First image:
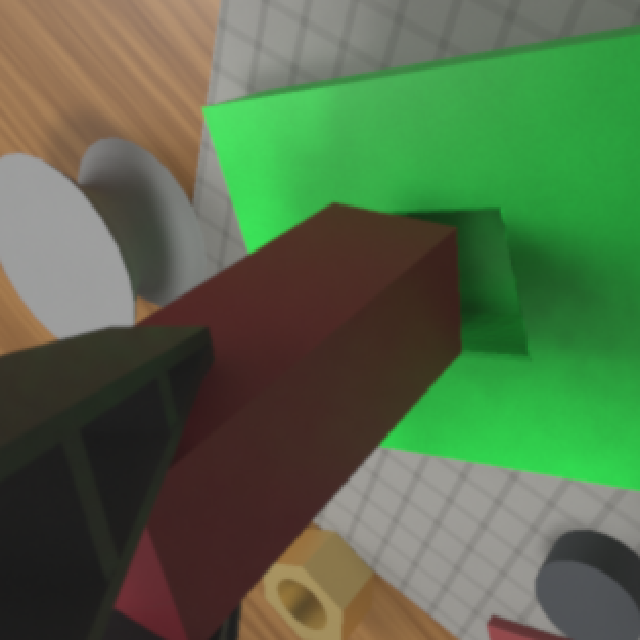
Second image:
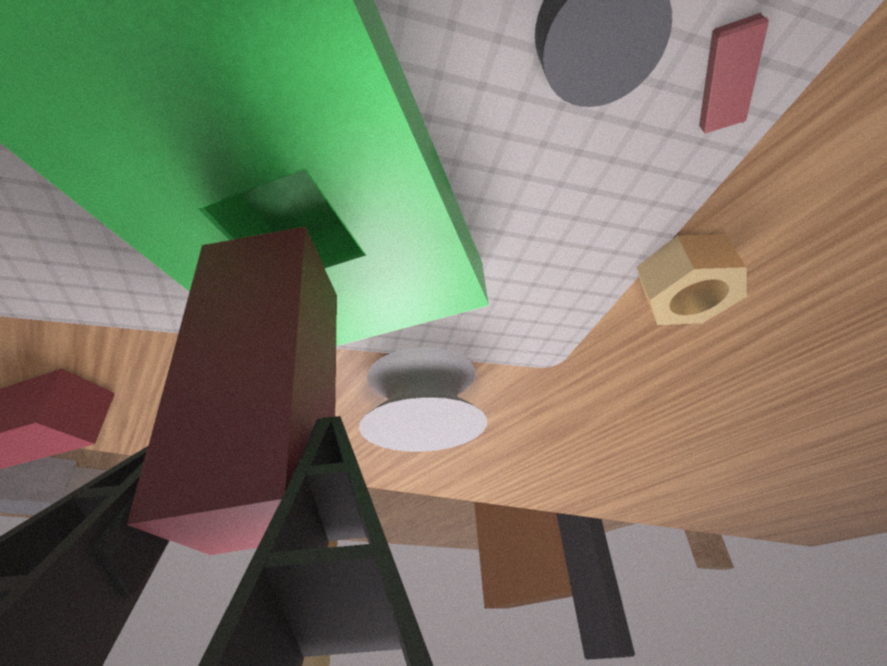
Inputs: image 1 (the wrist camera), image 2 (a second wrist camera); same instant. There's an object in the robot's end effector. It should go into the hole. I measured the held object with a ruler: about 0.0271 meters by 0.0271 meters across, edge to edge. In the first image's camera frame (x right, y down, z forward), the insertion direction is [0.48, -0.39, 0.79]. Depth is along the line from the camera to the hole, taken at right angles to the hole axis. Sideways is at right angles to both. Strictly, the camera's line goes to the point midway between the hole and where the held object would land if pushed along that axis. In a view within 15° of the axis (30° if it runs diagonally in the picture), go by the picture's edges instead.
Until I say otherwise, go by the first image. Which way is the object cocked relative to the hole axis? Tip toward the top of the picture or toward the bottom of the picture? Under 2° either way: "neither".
Up
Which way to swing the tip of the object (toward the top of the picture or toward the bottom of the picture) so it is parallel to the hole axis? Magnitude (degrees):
Down, 3°
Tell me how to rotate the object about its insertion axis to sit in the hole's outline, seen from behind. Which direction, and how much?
Counterclockwise, 13 degrees
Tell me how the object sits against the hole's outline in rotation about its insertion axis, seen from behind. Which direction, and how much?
Clockwise, 13 degrees
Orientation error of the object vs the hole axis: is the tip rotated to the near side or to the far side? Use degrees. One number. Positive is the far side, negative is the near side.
-2
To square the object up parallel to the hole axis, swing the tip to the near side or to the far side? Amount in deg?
Far side, 2°
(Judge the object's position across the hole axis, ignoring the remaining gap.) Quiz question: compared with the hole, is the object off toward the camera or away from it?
Away from it
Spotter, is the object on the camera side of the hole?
No
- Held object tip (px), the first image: (398, 277)
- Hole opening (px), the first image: (446, 285)
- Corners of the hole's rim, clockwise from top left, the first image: (368, 216), (498, 210), (527, 357), (402, 347)
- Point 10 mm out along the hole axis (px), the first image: (419, 306)
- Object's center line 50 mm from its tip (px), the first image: (203, 441)
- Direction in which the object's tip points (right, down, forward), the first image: [0.47, -0.45, 0.76]
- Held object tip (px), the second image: (275, 272)
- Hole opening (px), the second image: (287, 233)
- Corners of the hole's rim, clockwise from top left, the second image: (201, 209), (304, 171), (363, 254), (274, 282)
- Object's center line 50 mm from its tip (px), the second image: (254, 439)
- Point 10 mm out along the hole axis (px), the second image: (282, 259)
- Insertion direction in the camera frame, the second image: [-0.06, -0.81, 0.58]
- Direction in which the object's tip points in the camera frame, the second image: [-0.12, -0.80, 0.59]
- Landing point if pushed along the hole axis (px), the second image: (279, 249)
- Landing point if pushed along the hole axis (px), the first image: (422, 259)
